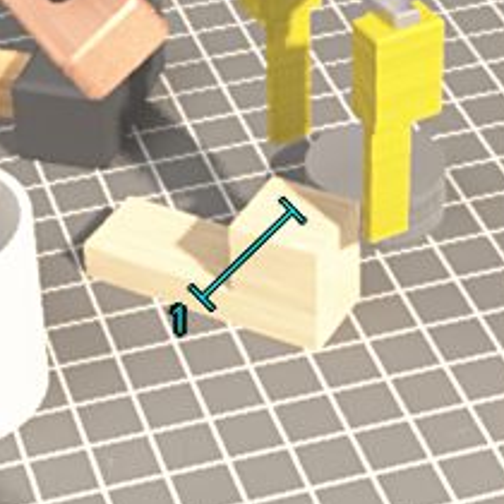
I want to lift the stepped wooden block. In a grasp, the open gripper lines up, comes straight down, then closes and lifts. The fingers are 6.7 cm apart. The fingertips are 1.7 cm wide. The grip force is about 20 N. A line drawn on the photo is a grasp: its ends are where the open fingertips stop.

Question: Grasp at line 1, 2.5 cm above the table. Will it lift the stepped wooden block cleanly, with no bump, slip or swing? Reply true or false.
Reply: true
